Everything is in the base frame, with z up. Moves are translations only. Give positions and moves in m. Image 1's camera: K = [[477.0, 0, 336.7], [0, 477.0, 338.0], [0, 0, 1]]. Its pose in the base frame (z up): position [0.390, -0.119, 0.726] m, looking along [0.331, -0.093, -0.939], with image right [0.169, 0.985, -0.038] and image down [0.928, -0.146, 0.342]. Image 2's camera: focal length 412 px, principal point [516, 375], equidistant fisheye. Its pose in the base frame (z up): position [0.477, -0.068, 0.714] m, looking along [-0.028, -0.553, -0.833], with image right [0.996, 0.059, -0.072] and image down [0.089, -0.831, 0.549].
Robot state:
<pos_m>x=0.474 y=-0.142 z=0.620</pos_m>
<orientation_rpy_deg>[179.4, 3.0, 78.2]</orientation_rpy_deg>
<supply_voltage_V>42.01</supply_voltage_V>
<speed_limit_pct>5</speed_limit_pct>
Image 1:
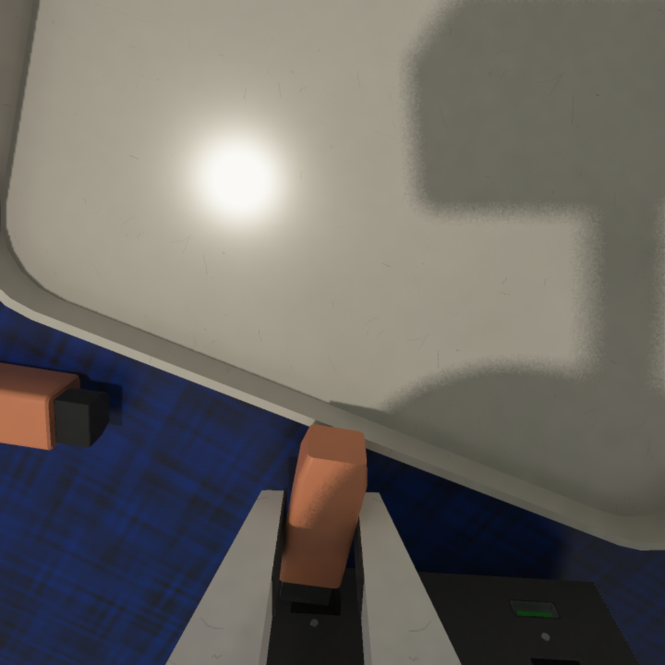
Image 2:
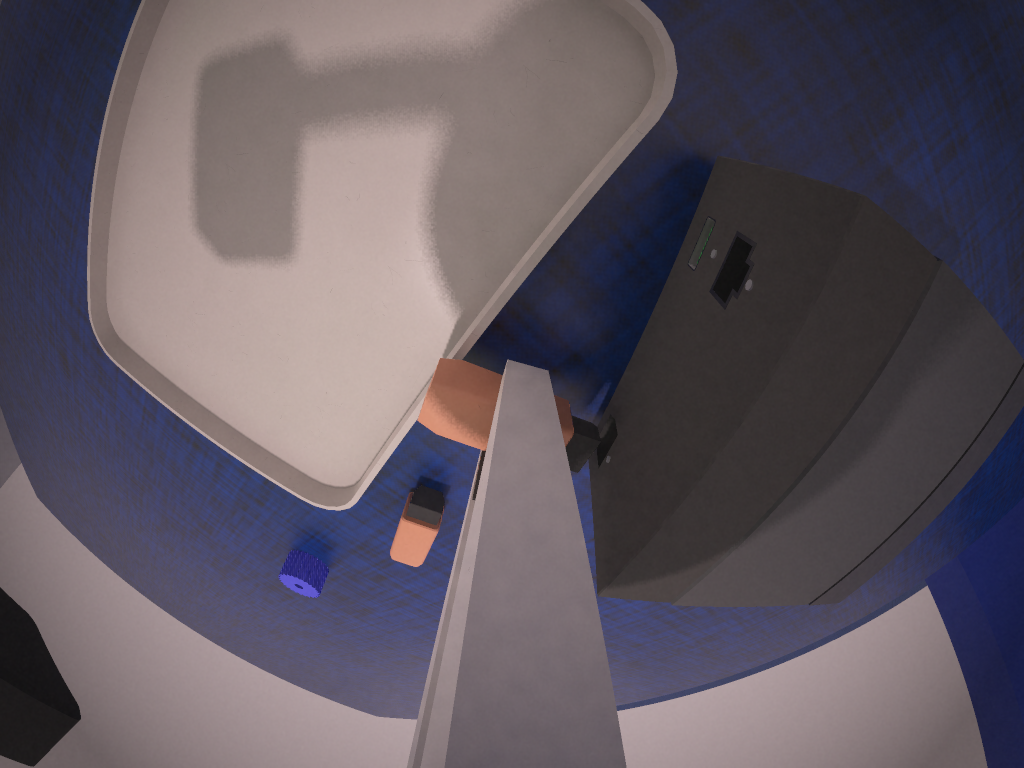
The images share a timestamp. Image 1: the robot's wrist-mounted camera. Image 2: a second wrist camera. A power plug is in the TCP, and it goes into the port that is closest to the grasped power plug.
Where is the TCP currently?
x=0.474 y=-0.142 z=0.620
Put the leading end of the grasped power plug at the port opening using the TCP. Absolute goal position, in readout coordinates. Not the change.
x=0.479 y=-0.140 z=0.619
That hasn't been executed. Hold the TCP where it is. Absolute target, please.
x=0.474 y=-0.142 z=0.620
